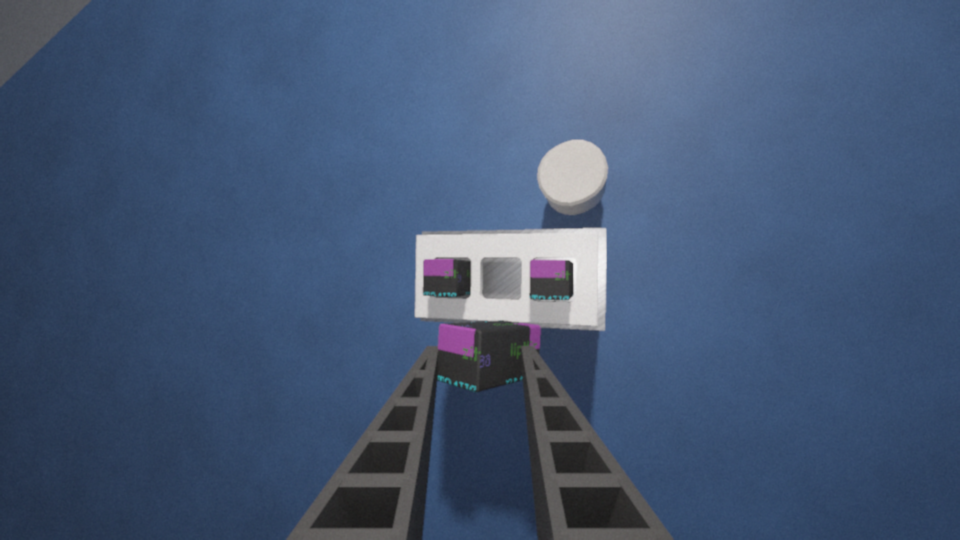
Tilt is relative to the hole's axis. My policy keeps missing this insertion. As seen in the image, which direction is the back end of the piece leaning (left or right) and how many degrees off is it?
Left, 26 degrees
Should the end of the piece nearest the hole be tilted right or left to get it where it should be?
left
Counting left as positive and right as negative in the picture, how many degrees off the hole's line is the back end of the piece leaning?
26°
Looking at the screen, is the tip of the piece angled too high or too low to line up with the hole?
Too low
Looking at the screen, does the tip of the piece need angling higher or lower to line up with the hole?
Higher
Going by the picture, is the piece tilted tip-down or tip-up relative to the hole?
tip-down
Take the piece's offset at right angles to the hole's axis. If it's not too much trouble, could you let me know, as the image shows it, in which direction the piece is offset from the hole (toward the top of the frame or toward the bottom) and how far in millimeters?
Toward the bottom of the frame, 23.0 mm
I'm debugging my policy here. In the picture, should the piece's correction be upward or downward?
Upward
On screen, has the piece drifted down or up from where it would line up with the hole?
Down
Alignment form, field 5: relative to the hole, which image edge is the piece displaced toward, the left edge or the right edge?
Right edge
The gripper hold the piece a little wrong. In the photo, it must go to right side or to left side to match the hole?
Left side
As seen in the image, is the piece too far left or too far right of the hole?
Too far right
